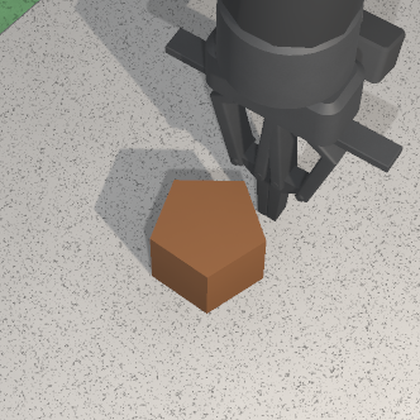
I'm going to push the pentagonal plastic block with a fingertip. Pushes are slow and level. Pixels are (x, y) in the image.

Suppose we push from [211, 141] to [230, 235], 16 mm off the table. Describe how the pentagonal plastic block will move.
It slides, and turns clockwise by about 35° (seen from above).

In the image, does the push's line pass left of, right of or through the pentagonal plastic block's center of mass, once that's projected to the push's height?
Right of it

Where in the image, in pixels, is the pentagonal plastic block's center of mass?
[208, 242]

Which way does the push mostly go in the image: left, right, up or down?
down
